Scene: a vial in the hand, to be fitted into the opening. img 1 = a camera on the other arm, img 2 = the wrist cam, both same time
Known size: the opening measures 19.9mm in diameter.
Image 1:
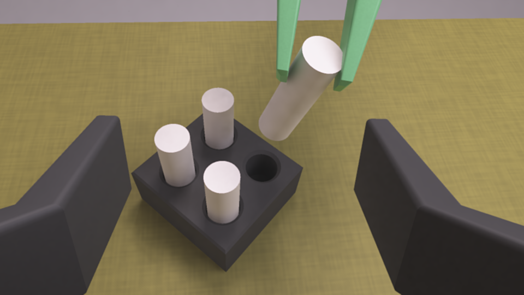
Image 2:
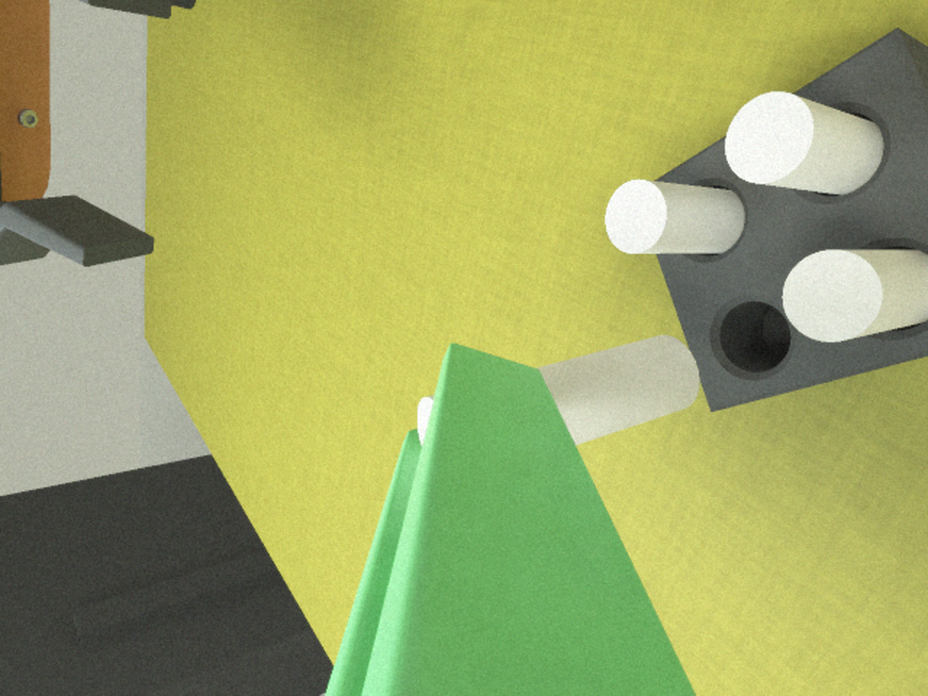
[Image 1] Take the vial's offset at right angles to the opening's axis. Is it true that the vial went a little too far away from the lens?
Yes

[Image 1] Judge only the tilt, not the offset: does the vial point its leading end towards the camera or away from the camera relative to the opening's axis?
Away

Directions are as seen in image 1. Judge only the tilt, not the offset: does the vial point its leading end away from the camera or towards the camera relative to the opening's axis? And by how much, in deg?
6.0 degrees away

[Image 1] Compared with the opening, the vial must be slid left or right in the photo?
Left

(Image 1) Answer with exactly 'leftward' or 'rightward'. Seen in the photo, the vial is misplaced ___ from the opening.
rightward

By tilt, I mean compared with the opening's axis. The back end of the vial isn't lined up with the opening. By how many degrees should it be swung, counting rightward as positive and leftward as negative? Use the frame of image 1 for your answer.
-13.6°

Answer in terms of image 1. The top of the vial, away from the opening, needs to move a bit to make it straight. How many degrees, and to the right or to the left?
13.6° to the left

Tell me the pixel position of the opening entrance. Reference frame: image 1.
(261, 166)

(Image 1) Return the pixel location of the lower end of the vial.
(274, 126)

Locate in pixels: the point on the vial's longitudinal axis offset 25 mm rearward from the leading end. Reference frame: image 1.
(290, 102)

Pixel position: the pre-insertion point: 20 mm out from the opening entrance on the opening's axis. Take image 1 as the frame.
(264, 148)

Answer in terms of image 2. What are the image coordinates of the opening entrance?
(750, 337)

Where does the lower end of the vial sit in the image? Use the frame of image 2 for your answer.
(672, 371)

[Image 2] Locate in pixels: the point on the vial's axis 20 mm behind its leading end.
(606, 391)

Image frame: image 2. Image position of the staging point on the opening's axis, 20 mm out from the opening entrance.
(712, 344)

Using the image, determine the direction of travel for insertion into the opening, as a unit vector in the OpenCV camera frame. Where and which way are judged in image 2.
[0.77, -0.10, 0.63]

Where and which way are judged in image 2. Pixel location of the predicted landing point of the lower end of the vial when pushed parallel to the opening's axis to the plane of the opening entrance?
(750, 354)

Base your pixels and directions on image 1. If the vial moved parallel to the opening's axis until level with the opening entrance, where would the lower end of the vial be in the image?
(268, 162)
